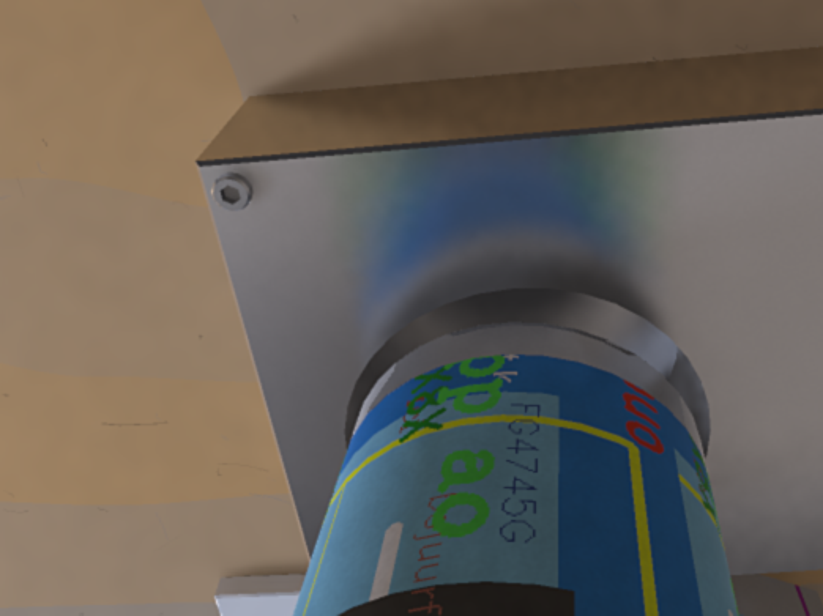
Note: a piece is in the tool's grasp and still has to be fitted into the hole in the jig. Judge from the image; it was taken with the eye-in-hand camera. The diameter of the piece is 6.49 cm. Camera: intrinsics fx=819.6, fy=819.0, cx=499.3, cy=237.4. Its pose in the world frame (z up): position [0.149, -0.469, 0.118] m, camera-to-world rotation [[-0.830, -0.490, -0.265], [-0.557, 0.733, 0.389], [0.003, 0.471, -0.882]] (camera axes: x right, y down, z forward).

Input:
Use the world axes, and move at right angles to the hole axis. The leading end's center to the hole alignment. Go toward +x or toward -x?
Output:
-x
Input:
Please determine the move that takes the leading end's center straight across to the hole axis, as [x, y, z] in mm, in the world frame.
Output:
[-3.7, 4.1, 0.0]
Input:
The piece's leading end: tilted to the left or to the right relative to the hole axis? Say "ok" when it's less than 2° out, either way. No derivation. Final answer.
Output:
Right
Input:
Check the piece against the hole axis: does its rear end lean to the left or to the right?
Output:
Left
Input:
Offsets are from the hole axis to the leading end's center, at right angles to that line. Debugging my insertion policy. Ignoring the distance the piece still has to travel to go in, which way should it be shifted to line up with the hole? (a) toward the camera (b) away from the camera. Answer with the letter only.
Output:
b
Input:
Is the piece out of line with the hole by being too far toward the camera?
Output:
Yes
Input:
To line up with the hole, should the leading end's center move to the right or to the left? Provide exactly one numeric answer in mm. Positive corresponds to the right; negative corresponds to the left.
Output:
0
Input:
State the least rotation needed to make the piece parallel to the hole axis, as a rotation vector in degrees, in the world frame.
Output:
[2, -3, 0]
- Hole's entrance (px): (527,443)
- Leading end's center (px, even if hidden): (525,459)
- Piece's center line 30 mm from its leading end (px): (518,595)
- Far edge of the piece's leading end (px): (531,570)
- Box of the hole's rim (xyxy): [345, 288, 709, 568]
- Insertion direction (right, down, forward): [0.00, -0.47, 0.88]
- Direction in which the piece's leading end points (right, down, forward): [0.07, -0.47, 0.88]
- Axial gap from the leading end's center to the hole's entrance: 10 mm
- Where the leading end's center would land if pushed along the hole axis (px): (524,422)
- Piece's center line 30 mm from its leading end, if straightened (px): (531,595)
